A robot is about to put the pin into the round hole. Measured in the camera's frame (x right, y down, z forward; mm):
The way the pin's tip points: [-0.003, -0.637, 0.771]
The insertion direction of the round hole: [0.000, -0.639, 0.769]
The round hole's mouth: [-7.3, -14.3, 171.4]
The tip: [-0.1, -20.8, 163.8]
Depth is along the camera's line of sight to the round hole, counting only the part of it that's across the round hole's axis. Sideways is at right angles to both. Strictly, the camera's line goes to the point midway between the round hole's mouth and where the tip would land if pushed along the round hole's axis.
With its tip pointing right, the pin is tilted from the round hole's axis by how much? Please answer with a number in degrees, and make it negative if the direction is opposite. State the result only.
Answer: 0

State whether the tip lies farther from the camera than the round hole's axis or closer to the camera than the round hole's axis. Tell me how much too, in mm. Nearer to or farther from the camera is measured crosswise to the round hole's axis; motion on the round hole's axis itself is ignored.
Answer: Closer, 10.1 mm

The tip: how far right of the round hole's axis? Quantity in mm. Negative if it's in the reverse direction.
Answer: 6.8

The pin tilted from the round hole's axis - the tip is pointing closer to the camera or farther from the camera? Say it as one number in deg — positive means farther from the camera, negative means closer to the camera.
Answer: 0
